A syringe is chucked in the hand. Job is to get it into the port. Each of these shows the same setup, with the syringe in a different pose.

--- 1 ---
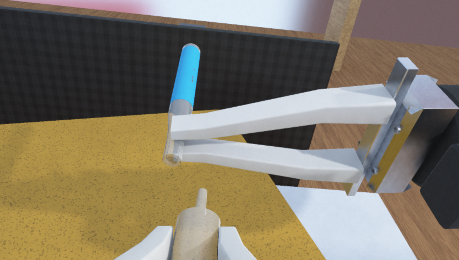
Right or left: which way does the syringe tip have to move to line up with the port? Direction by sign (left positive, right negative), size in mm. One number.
17
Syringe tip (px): (202, 191)
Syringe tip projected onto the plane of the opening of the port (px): (205, 154)
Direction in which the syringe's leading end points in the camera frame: [0.04, -0.59, 0.81]

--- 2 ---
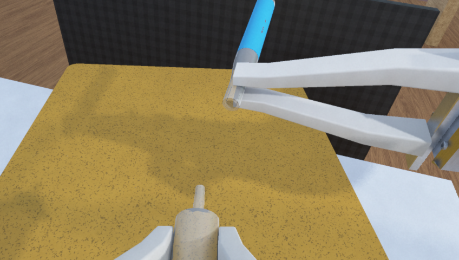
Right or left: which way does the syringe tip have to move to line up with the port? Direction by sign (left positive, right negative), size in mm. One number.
-1
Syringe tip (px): (200, 187)
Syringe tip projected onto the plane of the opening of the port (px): (228, 108)
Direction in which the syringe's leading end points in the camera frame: [0.01, -0.67, 0.74]

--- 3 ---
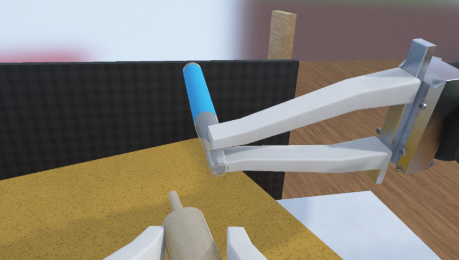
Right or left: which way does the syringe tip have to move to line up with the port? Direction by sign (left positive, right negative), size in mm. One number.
-25
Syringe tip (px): (172, 194)
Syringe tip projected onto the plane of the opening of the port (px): (170, 176)
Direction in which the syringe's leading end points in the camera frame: [-0.37, -0.54, 0.76]

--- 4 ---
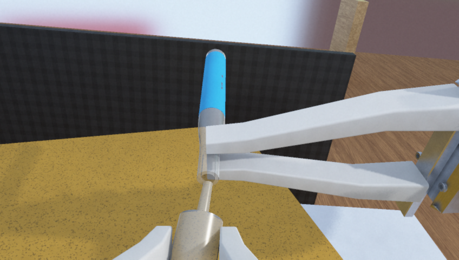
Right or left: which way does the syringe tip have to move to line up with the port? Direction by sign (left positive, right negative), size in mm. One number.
0
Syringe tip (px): (208, 183)
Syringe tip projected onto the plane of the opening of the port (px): (208, 182)
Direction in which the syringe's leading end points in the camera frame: [0.13, -0.77, 0.62]
